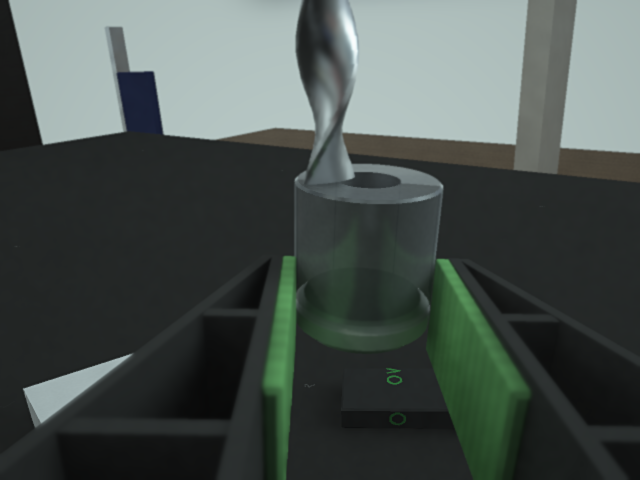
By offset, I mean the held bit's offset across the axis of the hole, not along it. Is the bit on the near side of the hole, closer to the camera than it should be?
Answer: Yes

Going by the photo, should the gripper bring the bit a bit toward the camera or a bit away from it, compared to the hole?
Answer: A bit away from the camera, 2.0 mm.

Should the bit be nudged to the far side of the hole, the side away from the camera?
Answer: Yes

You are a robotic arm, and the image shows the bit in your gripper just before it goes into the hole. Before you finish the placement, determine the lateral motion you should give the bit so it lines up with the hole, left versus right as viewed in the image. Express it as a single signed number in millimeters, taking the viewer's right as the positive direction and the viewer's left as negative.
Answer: +5.7 mm

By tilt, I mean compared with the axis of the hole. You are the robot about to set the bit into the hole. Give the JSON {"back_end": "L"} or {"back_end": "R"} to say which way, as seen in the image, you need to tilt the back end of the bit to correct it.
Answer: {"back_end": "R"}

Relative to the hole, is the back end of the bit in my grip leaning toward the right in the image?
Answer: No
